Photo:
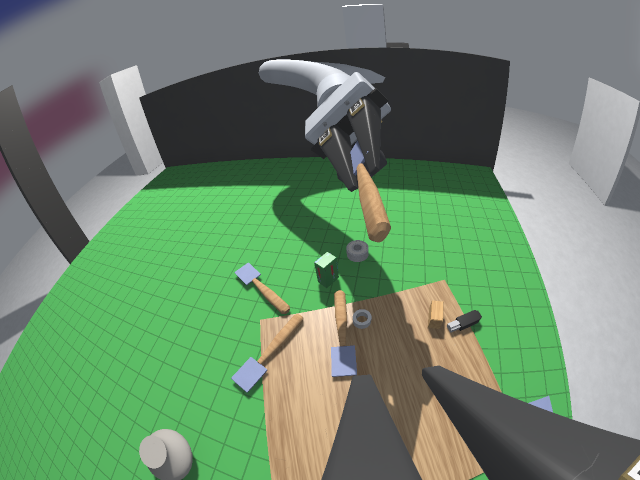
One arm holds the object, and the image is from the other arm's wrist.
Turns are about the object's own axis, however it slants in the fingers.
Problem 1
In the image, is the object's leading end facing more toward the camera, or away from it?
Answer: toward
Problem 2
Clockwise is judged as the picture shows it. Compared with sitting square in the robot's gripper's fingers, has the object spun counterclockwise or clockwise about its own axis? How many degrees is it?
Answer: counterclockwise, 16°
